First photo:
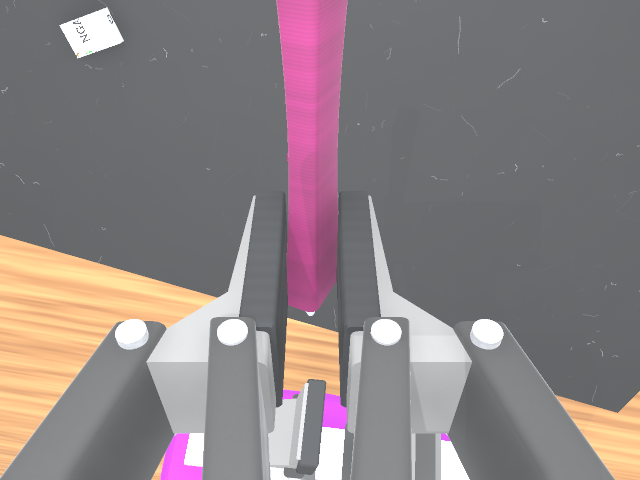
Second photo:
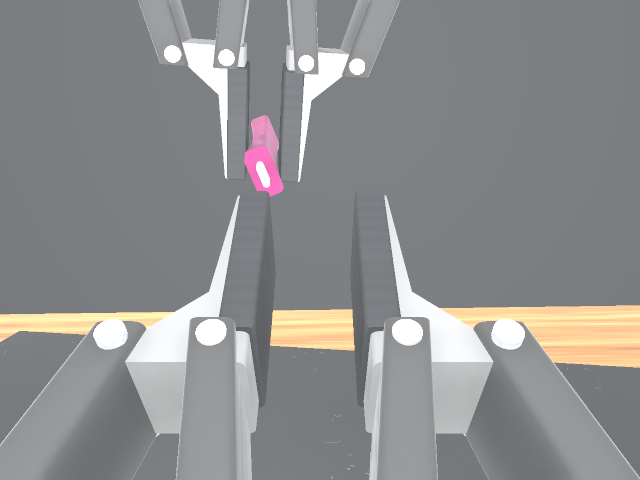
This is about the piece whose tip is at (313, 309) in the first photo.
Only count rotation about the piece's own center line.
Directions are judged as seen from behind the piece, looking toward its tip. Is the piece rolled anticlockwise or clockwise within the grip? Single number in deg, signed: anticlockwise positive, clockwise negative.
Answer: -25.0

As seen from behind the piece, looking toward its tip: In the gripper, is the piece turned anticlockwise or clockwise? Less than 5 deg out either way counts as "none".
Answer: clockwise

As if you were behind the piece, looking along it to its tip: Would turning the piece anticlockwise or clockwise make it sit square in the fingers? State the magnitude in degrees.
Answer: 25.0 deg anticlockwise

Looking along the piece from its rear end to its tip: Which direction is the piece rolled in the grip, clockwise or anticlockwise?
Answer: clockwise
